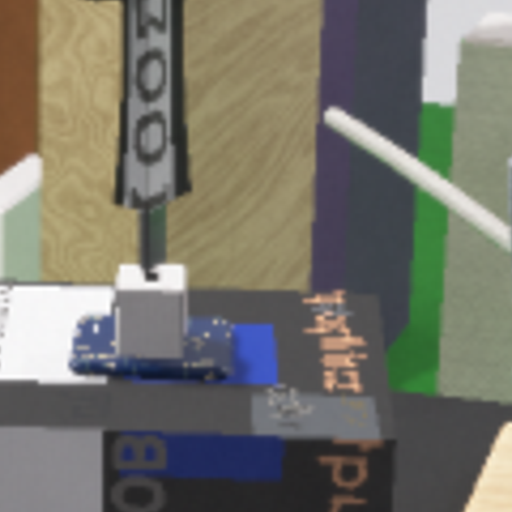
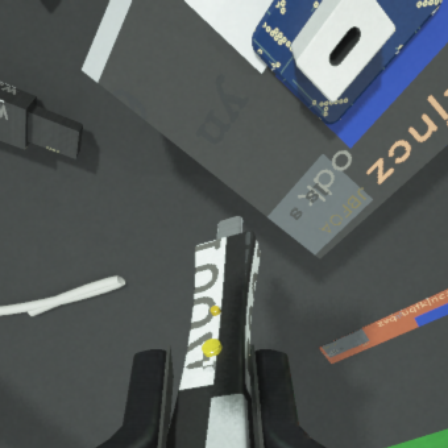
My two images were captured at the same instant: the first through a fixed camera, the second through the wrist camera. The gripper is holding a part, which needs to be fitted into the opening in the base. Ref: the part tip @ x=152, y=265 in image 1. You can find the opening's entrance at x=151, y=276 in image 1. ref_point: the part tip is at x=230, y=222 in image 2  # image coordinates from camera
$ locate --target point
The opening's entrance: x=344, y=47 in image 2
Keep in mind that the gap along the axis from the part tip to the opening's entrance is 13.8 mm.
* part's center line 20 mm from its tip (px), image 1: x=152, y=158
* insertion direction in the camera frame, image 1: [-0.04, 0.91, 0.42]
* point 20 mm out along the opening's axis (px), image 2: x=362, y=75
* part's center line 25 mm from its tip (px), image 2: x=224, y=283
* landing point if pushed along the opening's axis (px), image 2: x=230, y=196
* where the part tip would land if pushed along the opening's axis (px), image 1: x=150, y=338
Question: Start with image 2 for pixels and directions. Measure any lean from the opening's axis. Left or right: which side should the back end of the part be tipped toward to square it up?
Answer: Right
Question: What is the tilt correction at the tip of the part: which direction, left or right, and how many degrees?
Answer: Left, 3.6°
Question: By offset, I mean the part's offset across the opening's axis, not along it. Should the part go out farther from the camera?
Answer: No
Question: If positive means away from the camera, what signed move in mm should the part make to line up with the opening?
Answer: -24 mm
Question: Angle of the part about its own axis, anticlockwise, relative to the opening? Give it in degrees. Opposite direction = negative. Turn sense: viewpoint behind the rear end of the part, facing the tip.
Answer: -32.4
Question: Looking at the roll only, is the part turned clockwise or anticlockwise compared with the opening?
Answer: clockwise
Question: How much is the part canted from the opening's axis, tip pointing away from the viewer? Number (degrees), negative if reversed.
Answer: -1.3
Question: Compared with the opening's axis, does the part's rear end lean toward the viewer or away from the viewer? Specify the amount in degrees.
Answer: 1.3° away
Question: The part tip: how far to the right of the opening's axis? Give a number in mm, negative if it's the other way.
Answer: -34
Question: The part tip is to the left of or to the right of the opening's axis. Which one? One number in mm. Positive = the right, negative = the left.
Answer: -34
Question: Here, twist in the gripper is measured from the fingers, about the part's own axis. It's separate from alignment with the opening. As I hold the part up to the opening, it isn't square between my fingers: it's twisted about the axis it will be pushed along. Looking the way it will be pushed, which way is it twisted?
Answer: Counterclockwise
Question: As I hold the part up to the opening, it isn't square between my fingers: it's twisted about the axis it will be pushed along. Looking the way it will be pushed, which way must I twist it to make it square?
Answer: Clockwise
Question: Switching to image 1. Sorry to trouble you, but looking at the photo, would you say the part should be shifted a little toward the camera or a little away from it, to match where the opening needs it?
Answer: away
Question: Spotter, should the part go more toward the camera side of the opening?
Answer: No
